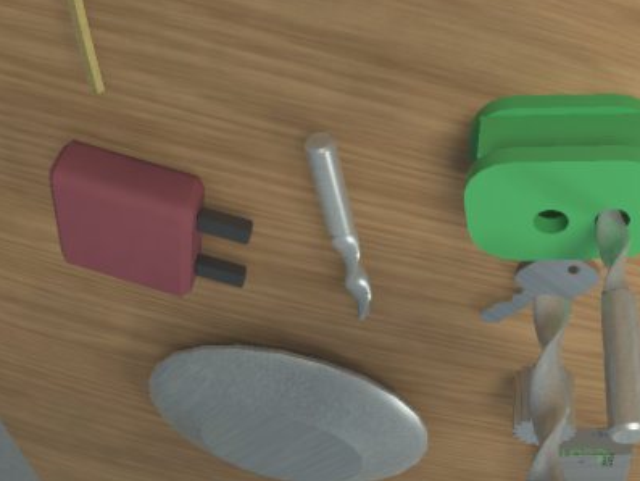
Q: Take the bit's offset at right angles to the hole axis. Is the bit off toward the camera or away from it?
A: toward
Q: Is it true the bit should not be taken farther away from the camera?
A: No
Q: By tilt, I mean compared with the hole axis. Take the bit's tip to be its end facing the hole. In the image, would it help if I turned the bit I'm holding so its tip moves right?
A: No
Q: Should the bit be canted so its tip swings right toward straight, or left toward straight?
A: Left
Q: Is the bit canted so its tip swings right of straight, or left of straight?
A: Right
